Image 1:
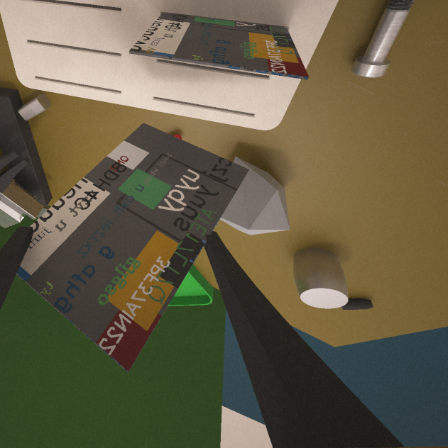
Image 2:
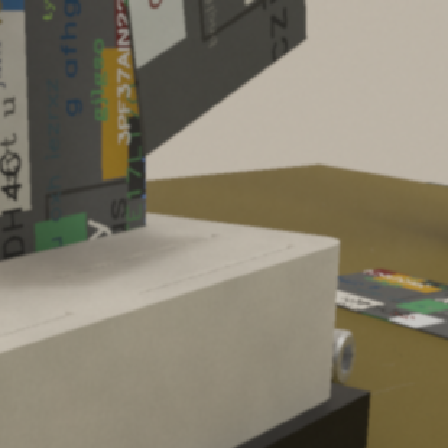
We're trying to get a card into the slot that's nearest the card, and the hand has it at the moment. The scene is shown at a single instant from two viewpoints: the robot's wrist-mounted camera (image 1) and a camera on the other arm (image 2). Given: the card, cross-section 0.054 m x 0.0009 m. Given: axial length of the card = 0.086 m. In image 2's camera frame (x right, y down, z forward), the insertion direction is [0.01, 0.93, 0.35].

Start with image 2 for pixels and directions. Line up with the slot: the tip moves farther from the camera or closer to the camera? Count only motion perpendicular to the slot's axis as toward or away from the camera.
Farther
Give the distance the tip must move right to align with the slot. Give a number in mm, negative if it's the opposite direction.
-1
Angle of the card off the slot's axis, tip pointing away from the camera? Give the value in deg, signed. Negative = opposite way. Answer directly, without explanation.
+20
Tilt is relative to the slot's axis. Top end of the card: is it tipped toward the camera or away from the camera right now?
toward
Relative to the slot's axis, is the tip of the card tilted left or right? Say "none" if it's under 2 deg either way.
Right
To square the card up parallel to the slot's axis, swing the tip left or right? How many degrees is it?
5 deg left
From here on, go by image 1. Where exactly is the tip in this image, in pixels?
[192, 144]
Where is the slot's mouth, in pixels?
[202, 106]
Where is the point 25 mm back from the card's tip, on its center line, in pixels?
[163, 178]
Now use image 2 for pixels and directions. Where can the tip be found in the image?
[230, 93]
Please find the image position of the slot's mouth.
[220, 266]
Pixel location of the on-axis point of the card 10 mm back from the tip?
[227, 42]
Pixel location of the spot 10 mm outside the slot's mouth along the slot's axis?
[221, 217]
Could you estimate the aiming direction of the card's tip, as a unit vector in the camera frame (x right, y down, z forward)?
[0.14, 0.76, 0.64]
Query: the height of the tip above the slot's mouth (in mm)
34
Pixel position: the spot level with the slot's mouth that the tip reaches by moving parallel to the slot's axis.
[225, 269]
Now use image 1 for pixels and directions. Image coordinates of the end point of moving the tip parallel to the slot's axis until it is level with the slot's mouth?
[199, 109]
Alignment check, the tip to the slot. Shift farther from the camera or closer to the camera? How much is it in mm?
2 mm closer
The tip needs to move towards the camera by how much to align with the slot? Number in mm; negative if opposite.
+2
